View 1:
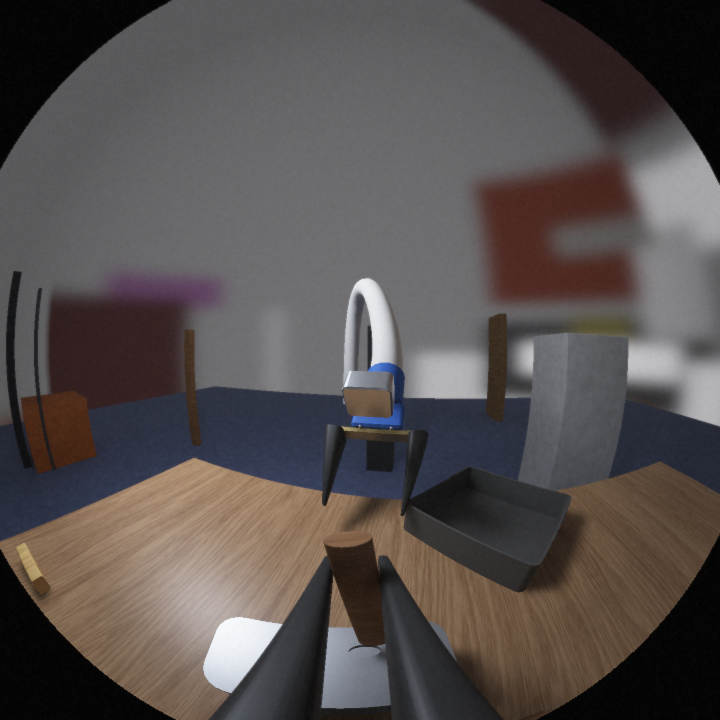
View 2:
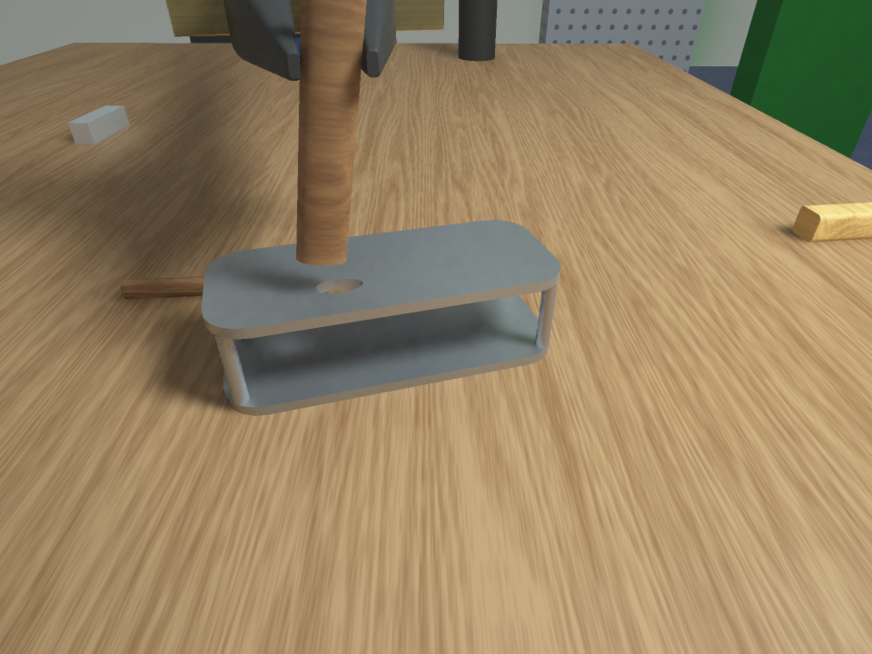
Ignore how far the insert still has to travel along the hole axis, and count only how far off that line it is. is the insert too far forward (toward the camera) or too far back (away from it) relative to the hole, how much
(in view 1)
too far back, 2.6 mm
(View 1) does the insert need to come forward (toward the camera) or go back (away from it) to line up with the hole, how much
forward, 2.6 mm
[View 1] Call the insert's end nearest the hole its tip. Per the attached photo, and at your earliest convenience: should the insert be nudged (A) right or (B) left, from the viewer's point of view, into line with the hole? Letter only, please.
B
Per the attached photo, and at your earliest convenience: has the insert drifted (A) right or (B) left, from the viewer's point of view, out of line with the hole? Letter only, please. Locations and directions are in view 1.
A
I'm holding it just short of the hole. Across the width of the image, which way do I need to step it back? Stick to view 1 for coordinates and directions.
To the left.
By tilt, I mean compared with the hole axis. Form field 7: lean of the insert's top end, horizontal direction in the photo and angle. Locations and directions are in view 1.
Left, 9°
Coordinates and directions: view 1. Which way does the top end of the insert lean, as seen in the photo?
Left
